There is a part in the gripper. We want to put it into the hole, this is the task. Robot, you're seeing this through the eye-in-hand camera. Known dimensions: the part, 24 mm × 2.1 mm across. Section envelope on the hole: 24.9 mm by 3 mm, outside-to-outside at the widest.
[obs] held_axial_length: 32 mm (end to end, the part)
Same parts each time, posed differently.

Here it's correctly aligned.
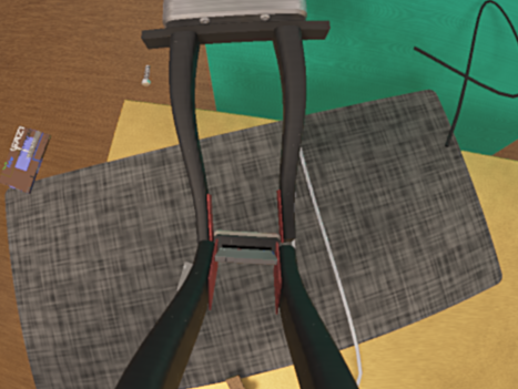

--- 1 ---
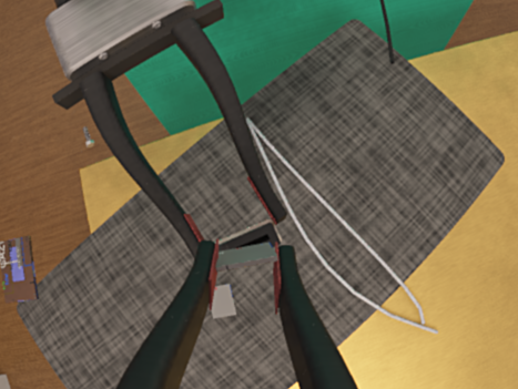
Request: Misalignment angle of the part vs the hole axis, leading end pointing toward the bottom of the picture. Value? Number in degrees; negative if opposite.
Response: -5

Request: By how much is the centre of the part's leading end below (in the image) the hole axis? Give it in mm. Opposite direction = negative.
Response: 0.5

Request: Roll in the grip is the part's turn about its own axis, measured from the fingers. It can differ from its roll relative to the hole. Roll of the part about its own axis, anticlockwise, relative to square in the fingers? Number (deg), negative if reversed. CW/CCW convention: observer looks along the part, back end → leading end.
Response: 14

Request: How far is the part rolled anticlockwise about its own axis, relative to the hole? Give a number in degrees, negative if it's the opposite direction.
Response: -14

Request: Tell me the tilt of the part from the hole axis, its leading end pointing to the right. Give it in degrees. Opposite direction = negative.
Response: -2
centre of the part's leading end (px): (244, 248)
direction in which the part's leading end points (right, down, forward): [-0.09, 0.06, 0.99]

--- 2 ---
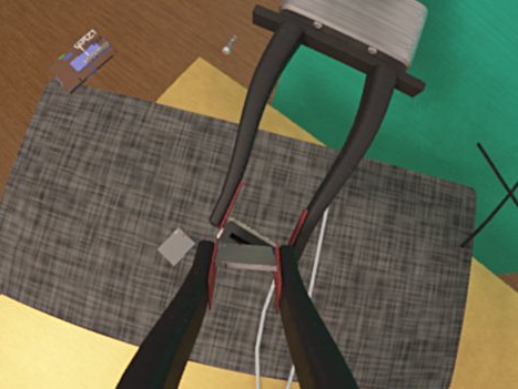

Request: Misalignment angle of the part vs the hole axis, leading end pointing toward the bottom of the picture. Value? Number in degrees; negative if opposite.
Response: -8

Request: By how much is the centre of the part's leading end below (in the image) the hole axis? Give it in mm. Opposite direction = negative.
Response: -1.6

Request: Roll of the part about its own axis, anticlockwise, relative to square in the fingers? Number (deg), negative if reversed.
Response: -2

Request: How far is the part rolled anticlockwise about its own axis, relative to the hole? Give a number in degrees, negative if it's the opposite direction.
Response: 27

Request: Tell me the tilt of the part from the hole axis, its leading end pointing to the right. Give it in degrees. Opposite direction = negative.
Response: 0
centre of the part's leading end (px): (246, 246)
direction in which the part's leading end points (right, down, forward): [-0.06, 0.00, 1.00]

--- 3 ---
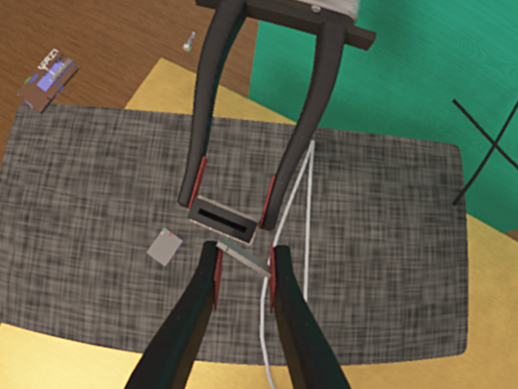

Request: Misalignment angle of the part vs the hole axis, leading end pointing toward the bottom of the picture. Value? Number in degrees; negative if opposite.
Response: 0

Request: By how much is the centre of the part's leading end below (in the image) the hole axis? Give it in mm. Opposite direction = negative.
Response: 14.4

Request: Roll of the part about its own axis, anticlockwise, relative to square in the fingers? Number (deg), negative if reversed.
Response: -30

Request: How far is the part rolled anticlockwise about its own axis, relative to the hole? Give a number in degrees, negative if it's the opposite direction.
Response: -11

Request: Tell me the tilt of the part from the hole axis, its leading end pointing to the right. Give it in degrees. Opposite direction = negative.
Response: 0
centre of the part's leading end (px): (244, 251)
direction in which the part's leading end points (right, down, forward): [-0.06, 0.15, 0.99]

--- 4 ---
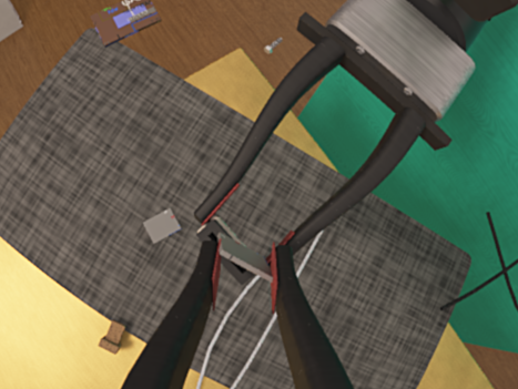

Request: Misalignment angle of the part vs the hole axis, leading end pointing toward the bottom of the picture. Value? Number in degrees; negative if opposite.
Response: -9

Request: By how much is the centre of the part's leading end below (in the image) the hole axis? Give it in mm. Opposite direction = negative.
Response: -3.9

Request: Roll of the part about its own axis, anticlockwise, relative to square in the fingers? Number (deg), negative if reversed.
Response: -28

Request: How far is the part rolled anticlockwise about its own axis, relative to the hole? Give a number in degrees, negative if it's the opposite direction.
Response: 17

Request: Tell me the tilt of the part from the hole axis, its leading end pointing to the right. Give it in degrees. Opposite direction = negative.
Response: -6
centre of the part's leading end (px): (241, 246)
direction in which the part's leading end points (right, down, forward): [-0.16, -0.02, 0.99]

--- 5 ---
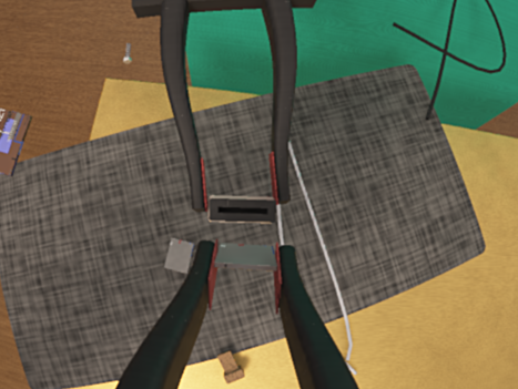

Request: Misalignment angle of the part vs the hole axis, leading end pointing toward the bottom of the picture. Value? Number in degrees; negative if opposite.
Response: -7

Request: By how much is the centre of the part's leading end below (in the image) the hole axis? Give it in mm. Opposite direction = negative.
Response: 16.2

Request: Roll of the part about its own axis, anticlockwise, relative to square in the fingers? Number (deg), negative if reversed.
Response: 0

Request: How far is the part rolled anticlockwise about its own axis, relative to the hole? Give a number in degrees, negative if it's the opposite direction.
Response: -2

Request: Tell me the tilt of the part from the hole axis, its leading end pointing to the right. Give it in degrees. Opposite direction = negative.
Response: 4
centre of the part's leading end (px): (246, 246)
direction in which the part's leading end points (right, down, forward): [-0.05, -0.02, 1.00]

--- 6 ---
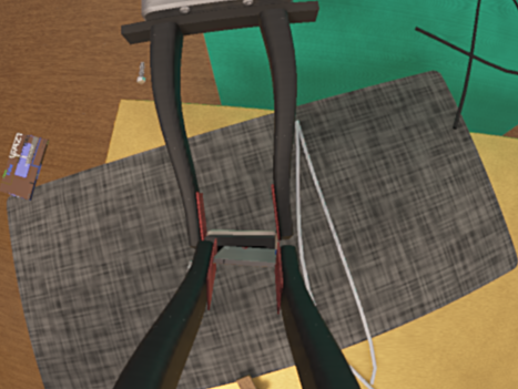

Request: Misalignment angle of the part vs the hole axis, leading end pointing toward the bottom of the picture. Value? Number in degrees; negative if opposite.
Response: -2

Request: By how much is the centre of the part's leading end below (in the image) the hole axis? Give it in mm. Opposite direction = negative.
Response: 0.2

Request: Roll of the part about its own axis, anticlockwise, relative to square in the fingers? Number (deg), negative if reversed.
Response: 0

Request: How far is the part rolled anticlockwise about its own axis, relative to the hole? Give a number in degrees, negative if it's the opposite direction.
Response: -3

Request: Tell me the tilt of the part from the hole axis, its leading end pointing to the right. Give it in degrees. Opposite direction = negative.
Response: 3
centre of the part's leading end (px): (250, 250)
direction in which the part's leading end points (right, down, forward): [0.03, 0.09, 1.00]

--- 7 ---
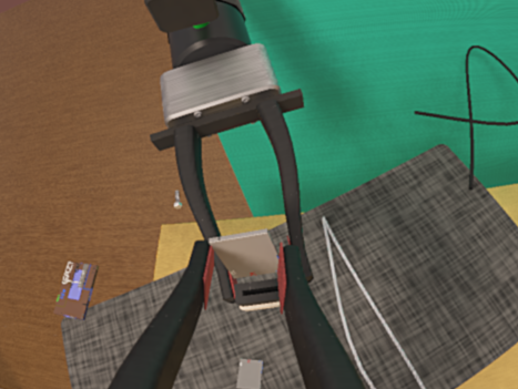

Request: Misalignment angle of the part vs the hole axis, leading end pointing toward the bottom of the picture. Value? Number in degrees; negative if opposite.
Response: 17

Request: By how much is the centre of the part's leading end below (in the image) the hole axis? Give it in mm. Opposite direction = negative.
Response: -3.9

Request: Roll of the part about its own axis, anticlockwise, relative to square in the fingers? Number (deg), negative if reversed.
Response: 3

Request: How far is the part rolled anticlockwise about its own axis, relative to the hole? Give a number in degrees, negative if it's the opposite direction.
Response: -1

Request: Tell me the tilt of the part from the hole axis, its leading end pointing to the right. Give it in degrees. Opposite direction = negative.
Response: 6
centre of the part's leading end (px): (259, 273)
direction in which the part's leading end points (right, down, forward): [0.24, 0.69, 0.68]
